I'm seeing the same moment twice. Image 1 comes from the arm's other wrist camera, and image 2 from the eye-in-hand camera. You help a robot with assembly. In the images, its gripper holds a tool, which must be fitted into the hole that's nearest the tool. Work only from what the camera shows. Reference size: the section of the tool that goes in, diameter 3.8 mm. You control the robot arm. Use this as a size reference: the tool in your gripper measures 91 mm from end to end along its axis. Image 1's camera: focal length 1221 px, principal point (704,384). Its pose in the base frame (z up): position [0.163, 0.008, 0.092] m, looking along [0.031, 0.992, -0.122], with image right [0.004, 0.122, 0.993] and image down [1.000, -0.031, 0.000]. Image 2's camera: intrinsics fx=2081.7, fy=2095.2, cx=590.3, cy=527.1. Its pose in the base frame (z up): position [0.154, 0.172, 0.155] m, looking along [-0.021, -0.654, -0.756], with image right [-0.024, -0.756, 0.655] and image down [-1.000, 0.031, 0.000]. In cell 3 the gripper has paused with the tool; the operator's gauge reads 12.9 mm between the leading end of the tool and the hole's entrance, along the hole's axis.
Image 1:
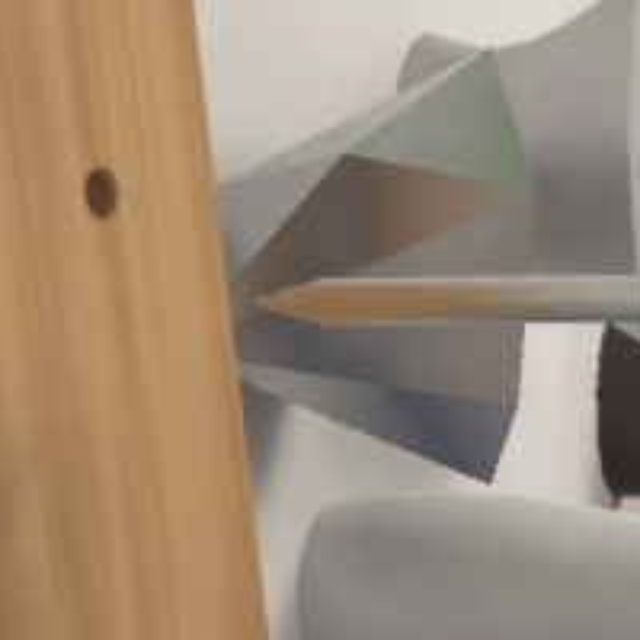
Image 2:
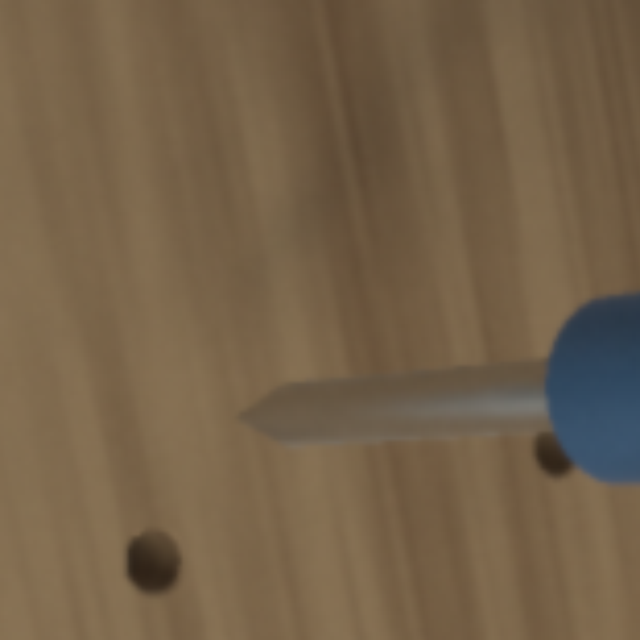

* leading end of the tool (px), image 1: (258,302)
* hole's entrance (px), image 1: (103,194)
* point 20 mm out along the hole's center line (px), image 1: (334,190)
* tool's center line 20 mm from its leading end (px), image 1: (494,300)
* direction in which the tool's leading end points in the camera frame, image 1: [-0.99, 0.00, 0.12]
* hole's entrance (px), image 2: (155,560)
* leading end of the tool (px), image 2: (241,418)
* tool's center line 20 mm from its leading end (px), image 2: (434,403)
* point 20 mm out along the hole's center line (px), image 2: (322,564)
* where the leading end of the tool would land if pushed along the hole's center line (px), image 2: (139,426)
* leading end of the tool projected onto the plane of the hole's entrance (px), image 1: (111,303)
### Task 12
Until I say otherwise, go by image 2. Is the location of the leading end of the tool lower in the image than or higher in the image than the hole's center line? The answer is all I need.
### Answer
higher
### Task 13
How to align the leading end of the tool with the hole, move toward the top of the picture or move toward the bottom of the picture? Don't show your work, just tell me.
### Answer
down
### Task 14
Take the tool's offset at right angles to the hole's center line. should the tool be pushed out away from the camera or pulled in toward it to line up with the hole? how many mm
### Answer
pushed out away from the camera, 1 mm
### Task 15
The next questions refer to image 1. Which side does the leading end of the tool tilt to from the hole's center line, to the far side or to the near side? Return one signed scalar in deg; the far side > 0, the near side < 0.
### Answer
0
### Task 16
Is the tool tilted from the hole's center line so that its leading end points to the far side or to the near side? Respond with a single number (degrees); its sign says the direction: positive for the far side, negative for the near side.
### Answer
0
